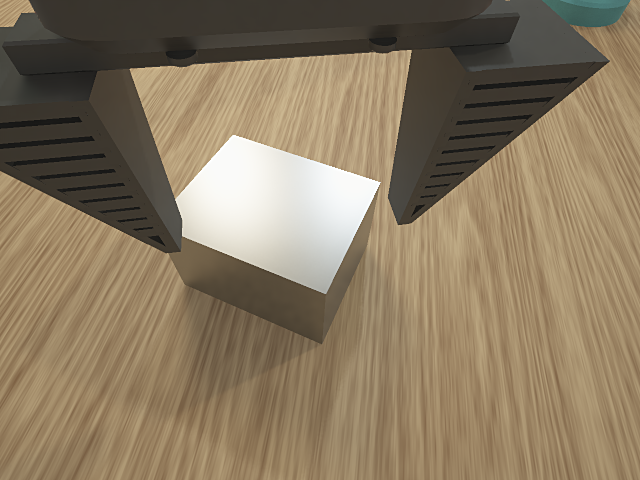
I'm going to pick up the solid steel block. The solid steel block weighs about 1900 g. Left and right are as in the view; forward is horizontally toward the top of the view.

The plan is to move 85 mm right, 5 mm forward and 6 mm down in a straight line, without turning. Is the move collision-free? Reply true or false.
true
